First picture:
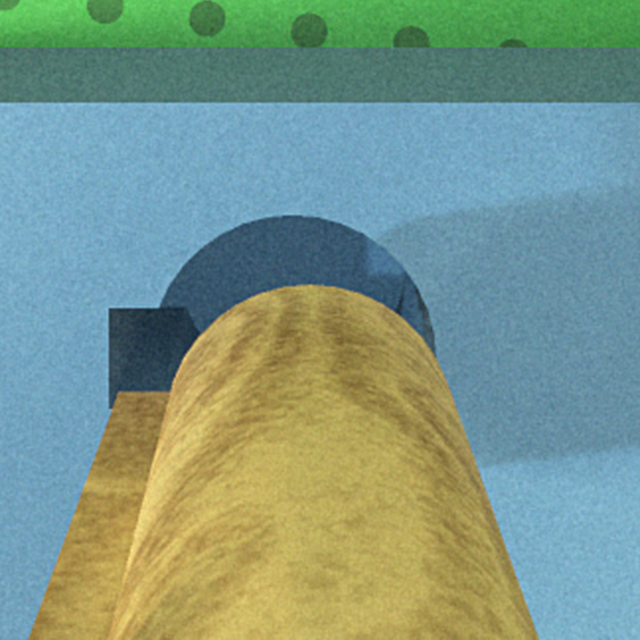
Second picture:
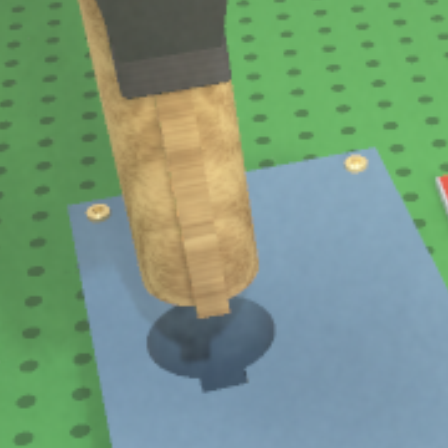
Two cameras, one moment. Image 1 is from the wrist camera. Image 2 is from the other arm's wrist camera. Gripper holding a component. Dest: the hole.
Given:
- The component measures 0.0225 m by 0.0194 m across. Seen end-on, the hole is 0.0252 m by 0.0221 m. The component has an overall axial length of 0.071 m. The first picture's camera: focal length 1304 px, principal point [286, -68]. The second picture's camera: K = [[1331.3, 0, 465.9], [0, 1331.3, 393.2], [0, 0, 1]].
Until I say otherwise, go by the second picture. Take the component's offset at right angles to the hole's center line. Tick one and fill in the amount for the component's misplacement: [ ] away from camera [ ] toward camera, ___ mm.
Away from camera, 1.1 mm
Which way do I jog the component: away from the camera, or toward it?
toward
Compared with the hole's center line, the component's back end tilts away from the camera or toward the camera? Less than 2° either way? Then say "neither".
neither
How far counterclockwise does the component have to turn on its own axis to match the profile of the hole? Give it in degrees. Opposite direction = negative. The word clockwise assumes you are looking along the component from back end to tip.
0.0
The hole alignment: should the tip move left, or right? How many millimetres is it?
left, 0.4 mm
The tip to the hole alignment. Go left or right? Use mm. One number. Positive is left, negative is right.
0.4
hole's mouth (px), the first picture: [292, 358]
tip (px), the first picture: [310, 427]
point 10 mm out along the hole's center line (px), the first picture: [293, 405]
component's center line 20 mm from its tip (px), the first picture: [316, 573]
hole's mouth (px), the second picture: [211, 335]
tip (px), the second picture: [201, 271]
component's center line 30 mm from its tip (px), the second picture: [171, 114]
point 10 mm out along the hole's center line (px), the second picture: [202, 289]
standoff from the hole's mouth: 12.9 mm
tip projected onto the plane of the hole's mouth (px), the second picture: [212, 330]
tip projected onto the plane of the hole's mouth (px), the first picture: [307, 363]
